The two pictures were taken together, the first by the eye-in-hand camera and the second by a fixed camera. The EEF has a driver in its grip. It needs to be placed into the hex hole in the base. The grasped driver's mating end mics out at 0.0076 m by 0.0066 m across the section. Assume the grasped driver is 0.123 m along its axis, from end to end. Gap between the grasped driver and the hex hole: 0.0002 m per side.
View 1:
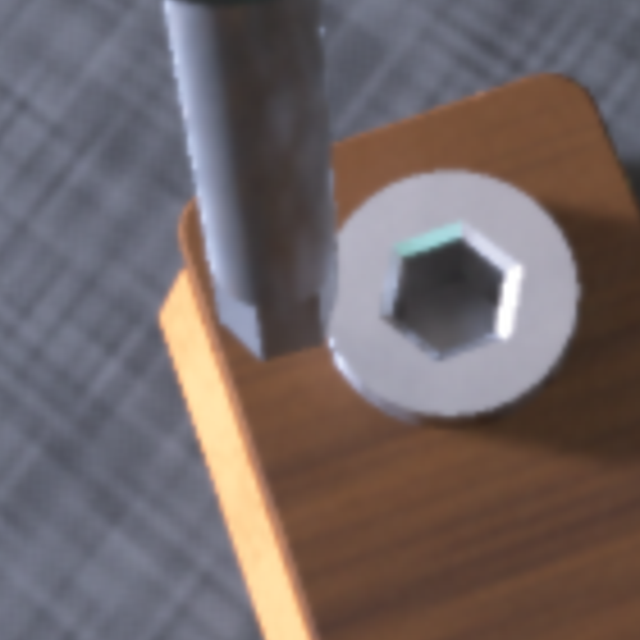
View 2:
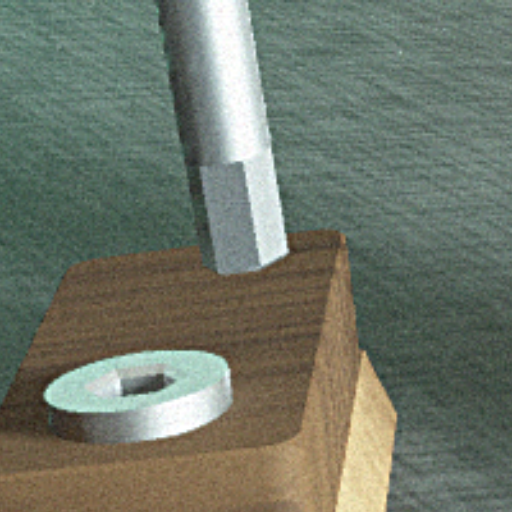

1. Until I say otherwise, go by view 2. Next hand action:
Tilt the driver's back end 2° to the right, pivoting on its tip. Roll it 4° anticlockwise, as seen from its back end. Shift the driver 11.0 mm to the left and 1.1 mm further from the camera. Then guide it straight in.
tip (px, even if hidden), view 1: (279, 306)
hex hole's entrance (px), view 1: (449, 290)
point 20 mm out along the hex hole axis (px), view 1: (440, 177)
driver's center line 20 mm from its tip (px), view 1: (264, 183)
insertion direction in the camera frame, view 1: [0.05, 0.46, 0.89]
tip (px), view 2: (245, 263)
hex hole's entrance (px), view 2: (135, 380)
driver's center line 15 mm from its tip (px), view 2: (217, 96)
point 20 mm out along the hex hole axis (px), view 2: (103, 164)
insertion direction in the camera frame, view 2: [0.20, 0.90, 0.39]
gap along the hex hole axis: 9.4 mm
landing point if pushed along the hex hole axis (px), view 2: (259, 364)
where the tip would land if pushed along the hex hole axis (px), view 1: (290, 354)
